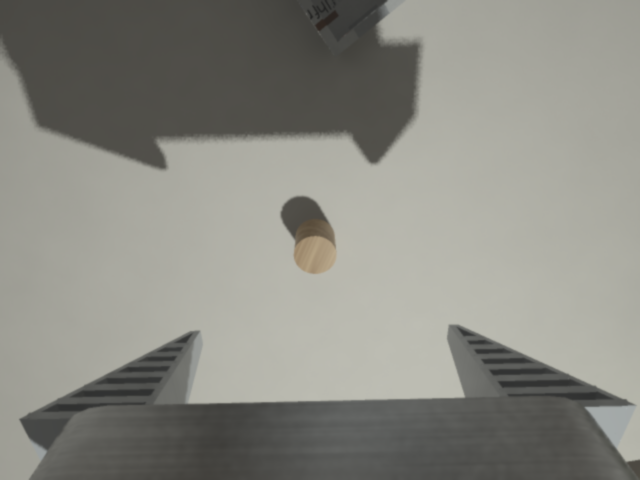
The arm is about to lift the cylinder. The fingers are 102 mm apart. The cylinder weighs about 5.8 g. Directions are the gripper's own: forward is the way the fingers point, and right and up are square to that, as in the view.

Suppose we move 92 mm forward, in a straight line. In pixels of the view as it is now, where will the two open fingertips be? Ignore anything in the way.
(240, 239) and (404, 234)

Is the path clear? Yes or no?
No

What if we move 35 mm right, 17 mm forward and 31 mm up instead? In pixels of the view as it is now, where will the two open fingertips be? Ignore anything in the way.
(285, 249) and (529, 243)

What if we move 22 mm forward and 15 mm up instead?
(209, 277) and (437, 272)

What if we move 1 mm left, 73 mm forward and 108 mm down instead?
(251, 388) and (397, 385)

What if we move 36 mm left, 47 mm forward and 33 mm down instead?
(168, 329) and (351, 325)
